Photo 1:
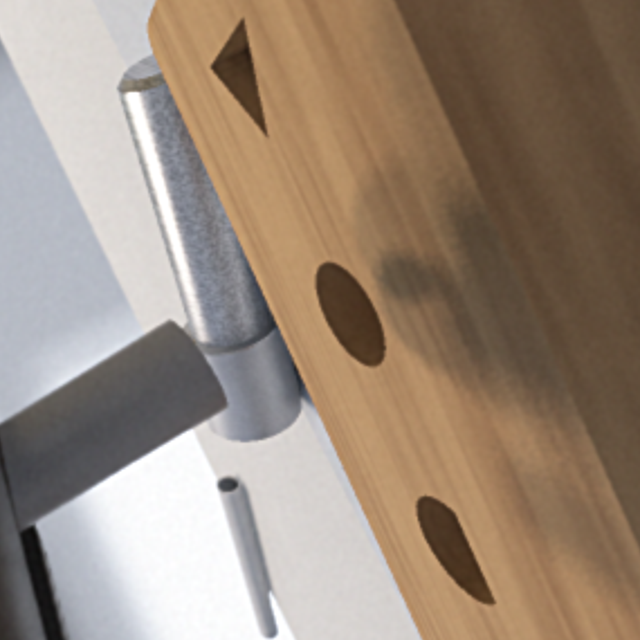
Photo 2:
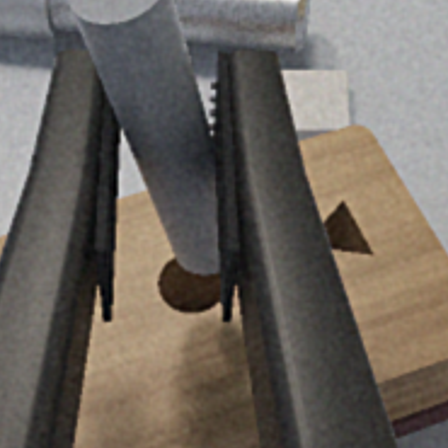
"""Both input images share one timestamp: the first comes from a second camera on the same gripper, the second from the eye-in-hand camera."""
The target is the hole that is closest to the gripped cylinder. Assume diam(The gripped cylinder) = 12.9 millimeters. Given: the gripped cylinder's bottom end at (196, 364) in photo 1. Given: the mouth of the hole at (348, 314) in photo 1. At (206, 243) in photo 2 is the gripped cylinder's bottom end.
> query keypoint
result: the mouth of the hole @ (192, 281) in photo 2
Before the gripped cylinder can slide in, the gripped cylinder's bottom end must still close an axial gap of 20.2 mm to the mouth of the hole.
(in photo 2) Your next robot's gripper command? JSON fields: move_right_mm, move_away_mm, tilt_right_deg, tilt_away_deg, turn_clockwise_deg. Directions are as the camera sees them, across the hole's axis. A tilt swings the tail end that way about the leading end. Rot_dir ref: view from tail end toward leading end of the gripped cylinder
{"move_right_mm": -3.7, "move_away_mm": 3.8, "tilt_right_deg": 7, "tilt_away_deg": 1, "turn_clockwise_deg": 0}
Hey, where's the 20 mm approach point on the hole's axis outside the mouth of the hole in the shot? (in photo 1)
(198, 383)
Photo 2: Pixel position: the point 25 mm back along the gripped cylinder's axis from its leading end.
(180, 167)
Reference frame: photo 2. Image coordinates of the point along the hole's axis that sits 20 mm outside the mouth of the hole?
(184, 228)
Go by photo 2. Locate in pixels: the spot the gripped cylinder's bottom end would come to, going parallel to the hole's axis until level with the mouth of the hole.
(213, 296)
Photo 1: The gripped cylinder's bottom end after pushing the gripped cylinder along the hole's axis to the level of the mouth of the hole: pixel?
(355, 291)
